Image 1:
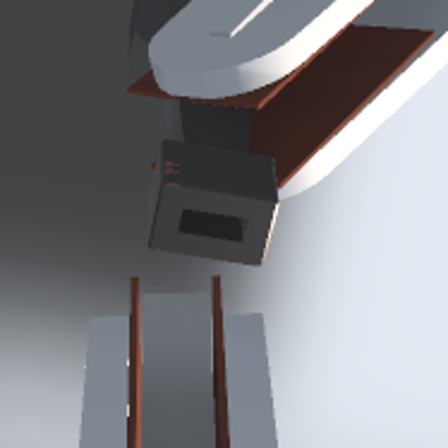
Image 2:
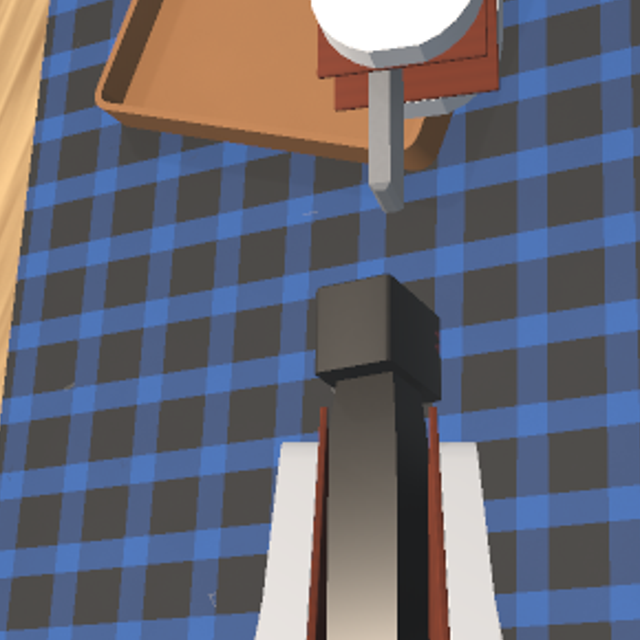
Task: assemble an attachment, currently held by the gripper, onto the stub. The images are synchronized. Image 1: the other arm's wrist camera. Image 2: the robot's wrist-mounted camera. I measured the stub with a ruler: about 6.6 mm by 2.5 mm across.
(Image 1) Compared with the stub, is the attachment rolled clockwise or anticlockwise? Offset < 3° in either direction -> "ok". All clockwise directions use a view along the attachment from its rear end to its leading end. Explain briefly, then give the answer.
Across its leading end, its midline runs from [154, 216] to [271, 235]
Matched to the stub, that would run from [153, 226] to [272, 224]
So it's rolled about 12° anticlockwise
Answer: Anticlockwise
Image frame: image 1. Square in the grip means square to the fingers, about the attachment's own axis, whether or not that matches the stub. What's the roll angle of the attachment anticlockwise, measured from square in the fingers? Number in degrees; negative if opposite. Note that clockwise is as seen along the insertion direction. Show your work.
Across its leading end, its midline runs from [154, 216] to [271, 235]
Square in the fingers, that would run from [155, 239] to [271, 212]
So it's rolled about 26° anticlockwise
Answer: 26
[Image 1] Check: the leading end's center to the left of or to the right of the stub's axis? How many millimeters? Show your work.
Leading end at [213, 225], stub at [176, 300]
Gap along the axis ≈ 14.0 mm
Pushed straight on, it lands at [216, 297]
Its miss has a component of 40.9 px to the right
Scale that way ≈ 9.95 px/mm
Offset = 40.9 / 9.95 = 4.1 mm
Answer: 4.1 mm right
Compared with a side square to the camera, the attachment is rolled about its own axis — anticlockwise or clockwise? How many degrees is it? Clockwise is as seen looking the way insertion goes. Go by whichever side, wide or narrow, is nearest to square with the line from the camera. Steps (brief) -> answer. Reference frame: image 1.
Across its leading end, its midline runs from [154, 216] to [271, 235]
Square to the camera, that would run from [153, 228] to [272, 222]
So it's rolled about 14° anticlockwise
Answer: 14° anticlockwise
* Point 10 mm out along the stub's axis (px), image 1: [175, 248]
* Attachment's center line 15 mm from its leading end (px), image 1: [209, 157]
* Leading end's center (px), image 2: [379, 302]
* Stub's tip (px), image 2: [386, 201]
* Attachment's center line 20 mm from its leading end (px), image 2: [379, 484]
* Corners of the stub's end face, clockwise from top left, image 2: [375, 190], [386, 189], [397, 211], [386, 212]
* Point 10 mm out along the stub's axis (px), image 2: [386, 283]
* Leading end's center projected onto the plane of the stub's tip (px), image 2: [379, 184]
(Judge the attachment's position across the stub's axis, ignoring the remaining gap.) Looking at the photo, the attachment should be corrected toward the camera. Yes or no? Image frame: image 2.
No
